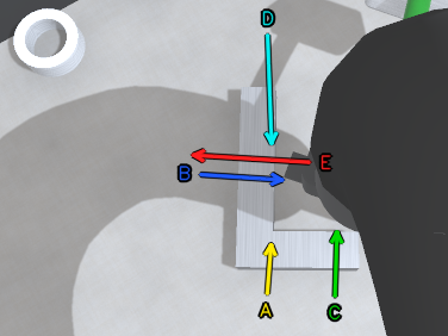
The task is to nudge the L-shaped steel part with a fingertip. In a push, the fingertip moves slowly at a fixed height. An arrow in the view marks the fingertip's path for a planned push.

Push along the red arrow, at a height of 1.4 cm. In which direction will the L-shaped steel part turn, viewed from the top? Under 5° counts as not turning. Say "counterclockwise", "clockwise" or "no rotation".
counterclockwise
